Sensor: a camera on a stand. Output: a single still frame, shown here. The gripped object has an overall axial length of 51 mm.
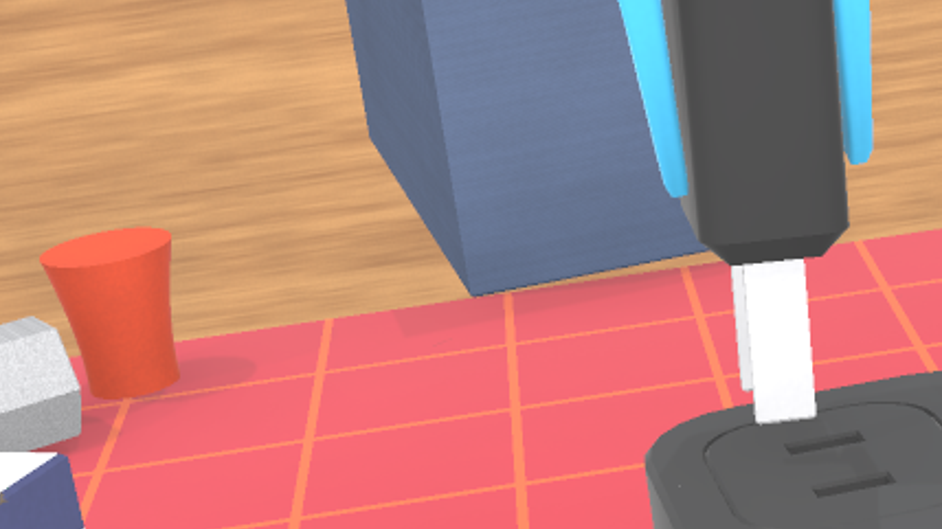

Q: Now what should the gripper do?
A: Tilt the gripped object's top 2° left and 4° toward the camera, pivoting on its tip. Turn it 4° counterclockwise, as seen from its top. Shift the gripped object 5.7 mm right and 9.6 mm toward the camera. Then push it straight in.
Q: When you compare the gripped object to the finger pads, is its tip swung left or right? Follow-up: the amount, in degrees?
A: Left, 4°
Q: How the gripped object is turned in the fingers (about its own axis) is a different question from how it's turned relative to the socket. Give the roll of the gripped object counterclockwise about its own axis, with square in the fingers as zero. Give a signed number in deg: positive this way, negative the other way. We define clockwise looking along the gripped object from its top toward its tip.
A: 0
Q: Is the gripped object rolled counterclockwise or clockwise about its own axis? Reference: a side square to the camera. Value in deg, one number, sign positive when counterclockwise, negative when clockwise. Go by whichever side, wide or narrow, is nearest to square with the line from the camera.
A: 6
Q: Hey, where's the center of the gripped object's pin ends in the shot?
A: (777, 403)
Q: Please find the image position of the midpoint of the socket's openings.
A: (838, 462)
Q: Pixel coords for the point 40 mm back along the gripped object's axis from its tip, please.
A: (747, 34)
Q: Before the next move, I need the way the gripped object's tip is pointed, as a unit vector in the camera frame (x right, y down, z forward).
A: [0.08, 0.96, 0.27]
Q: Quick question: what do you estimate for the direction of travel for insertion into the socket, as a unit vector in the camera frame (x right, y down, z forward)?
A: [0.11, 0.94, 0.33]
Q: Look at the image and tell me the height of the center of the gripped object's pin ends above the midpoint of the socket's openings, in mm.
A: 3.8 mm
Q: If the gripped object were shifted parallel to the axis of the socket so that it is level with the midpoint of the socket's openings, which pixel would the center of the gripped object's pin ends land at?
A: (781, 436)
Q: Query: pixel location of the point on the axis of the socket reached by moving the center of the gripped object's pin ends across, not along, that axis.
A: (834, 429)
